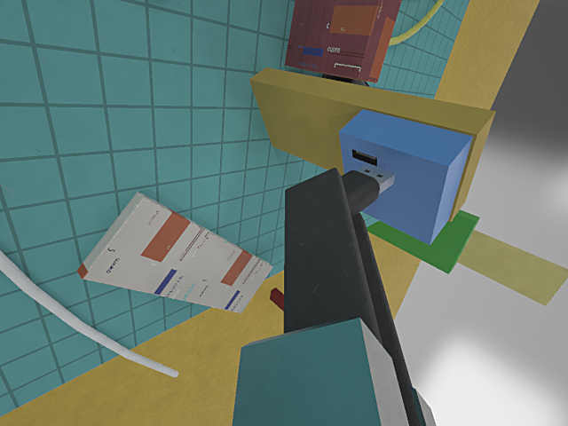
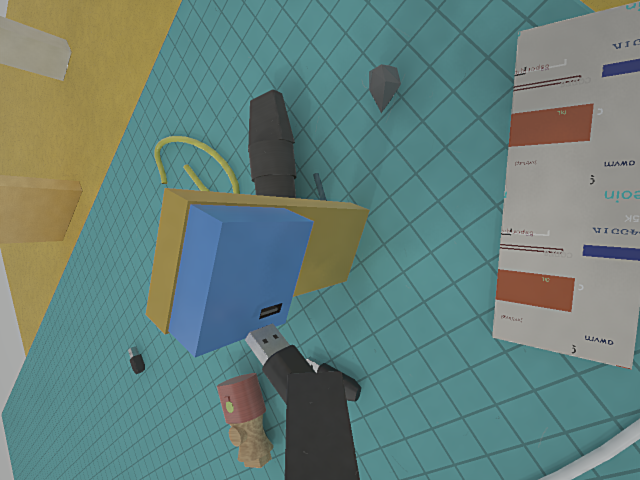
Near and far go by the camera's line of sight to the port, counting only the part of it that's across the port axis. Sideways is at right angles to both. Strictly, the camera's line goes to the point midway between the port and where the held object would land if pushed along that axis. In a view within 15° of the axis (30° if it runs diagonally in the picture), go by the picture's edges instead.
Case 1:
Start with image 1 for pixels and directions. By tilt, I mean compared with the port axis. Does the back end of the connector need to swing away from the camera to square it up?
Yes

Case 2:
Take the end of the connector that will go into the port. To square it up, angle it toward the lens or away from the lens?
Toward the lens

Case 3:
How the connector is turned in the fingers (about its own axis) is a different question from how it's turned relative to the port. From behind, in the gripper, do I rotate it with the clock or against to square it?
against

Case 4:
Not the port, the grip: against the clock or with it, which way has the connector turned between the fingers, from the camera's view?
with

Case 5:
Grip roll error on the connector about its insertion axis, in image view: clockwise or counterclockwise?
clockwise

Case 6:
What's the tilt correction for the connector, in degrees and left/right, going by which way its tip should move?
10° left

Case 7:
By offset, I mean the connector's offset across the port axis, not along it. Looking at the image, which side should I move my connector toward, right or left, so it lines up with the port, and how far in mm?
Left, 9.1 mm

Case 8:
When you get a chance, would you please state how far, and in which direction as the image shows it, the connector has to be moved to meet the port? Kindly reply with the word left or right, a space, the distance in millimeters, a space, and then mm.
left 9.1 mm

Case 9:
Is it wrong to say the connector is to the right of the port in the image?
No

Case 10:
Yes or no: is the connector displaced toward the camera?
Yes

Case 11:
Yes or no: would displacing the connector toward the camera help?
No
